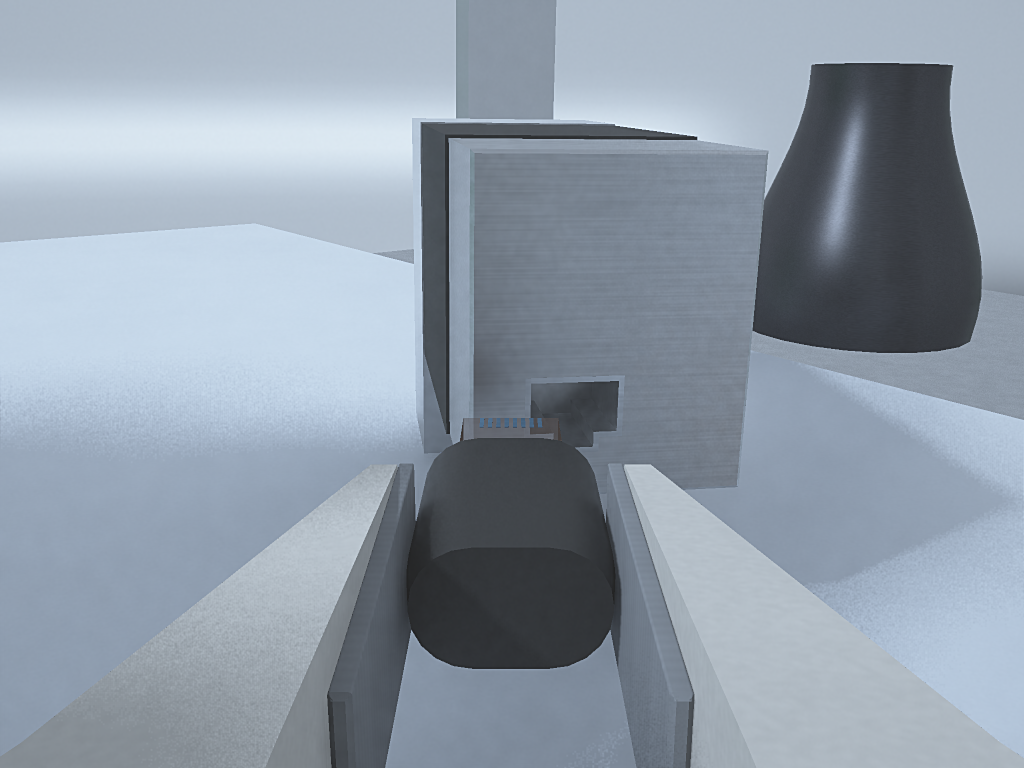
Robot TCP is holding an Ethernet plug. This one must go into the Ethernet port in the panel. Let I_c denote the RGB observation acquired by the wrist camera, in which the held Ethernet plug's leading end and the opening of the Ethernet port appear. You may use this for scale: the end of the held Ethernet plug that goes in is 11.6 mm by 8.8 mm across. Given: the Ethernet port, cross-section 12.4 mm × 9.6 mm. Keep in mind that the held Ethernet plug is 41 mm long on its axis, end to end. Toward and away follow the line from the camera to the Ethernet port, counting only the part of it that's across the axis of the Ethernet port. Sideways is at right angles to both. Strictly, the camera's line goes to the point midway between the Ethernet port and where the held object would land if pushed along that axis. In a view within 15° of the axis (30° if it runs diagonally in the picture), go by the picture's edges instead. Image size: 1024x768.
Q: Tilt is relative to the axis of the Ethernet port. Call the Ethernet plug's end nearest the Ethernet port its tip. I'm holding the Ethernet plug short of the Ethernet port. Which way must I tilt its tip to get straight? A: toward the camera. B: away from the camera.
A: A
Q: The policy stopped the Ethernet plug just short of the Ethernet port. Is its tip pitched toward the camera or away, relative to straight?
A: Its tip is pitched away from the camera.
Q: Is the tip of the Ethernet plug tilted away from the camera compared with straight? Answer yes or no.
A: yes
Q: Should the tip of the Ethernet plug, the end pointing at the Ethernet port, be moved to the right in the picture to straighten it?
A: No
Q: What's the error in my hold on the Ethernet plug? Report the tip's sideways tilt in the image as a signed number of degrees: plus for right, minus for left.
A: 7°
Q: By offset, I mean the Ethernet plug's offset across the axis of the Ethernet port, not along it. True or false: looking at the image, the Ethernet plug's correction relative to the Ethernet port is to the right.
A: True
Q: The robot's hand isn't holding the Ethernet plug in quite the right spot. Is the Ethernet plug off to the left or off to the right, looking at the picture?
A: It's off to the left.
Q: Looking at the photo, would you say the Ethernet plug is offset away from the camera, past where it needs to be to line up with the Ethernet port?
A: No
